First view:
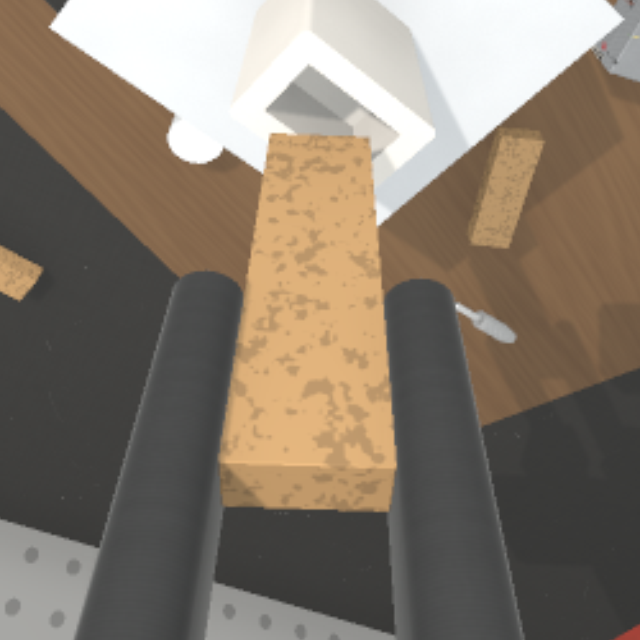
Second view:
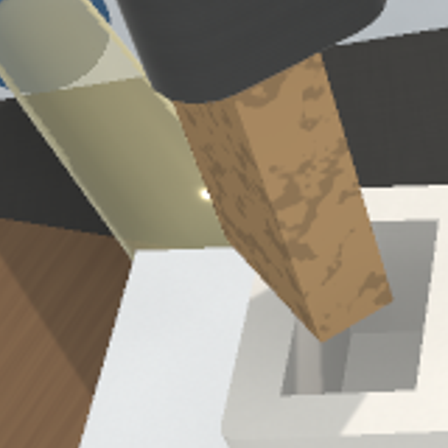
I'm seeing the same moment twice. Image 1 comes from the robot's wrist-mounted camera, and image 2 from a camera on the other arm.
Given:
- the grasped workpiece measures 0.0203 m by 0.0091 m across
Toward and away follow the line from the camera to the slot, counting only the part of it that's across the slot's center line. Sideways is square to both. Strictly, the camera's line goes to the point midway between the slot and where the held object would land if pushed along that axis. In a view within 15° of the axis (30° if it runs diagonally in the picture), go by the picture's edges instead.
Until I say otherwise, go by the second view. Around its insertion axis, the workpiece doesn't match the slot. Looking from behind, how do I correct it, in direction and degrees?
Clockwise by 38.9°
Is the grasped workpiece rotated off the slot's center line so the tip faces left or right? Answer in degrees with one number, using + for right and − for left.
0.0
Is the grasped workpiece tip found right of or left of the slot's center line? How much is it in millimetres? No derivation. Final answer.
4 mm left
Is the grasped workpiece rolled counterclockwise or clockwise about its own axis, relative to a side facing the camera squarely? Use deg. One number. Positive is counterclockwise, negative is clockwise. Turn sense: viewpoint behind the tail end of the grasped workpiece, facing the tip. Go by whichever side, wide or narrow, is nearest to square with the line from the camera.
17.3
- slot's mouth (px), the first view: (333, 122)
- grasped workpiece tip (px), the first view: (319, 152)
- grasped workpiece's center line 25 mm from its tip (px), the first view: (316, 236)
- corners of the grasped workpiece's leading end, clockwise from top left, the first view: (270, 132), (369, 136), (366, 172), (270, 168)
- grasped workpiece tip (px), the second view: (309, 271)
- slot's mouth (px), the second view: (363, 303)
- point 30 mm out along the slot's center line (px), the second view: (299, 103)
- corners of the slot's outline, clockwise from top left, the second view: (314, 224), (439, 219), (415, 390), (280, 395)
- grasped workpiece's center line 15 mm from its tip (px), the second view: (275, 173)
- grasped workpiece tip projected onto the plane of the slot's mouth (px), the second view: (321, 306)
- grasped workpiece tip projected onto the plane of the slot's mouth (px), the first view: (319, 136)
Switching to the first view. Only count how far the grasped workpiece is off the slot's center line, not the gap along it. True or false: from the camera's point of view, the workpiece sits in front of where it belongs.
False
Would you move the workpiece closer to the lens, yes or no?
Yes
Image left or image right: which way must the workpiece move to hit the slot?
Image right
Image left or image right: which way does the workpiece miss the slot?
Image left
